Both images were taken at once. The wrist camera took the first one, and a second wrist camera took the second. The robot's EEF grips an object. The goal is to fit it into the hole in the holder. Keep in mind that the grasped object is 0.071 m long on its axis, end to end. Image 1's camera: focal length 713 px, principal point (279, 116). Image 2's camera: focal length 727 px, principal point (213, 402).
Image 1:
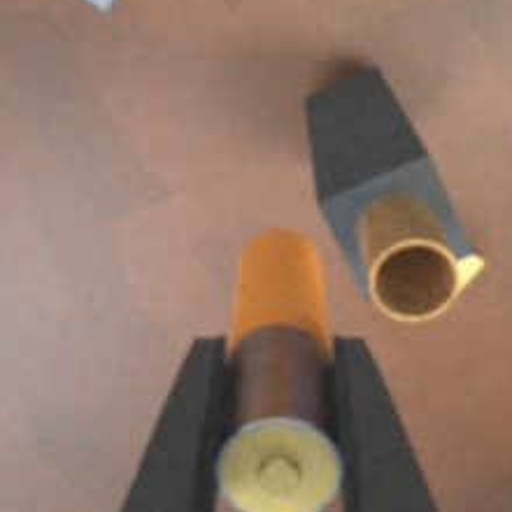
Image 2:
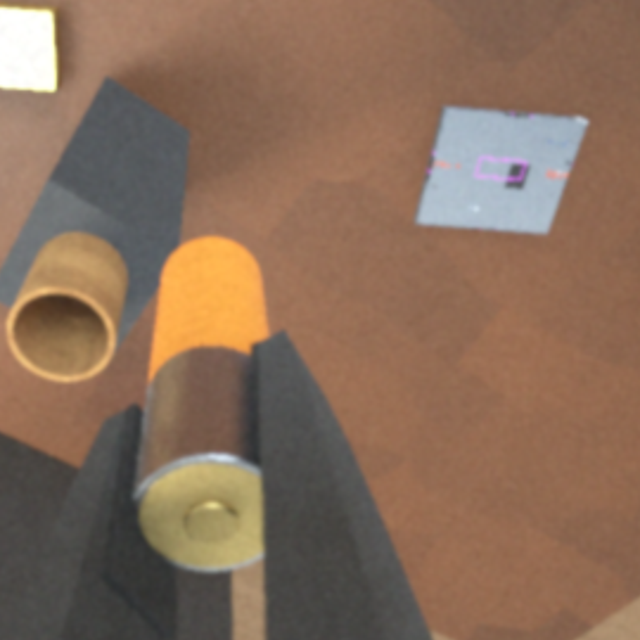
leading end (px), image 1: (279, 264)
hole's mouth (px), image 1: (415, 281)
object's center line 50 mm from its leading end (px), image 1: (279, 392)
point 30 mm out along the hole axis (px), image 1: (439, 350)
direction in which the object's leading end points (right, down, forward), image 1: [0.00, -0.29, 0.96]
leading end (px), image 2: (211, 283)
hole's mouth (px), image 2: (61, 336)
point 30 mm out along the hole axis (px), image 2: (34, 416)
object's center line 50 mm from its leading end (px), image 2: (211, 427)
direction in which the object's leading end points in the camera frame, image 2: [0.00, -0.58, 0.82]
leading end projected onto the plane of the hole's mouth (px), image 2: (211, 281)
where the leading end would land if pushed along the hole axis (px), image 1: (279, 262)
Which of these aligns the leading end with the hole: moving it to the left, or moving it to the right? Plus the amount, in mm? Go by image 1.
right, 34 mm
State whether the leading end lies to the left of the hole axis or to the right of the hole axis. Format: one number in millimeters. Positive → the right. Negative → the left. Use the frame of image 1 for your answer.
-34
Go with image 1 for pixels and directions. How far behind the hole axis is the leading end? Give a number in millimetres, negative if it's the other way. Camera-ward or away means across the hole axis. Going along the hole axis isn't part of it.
-12
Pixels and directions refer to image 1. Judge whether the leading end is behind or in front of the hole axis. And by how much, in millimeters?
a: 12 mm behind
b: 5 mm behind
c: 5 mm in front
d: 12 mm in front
d
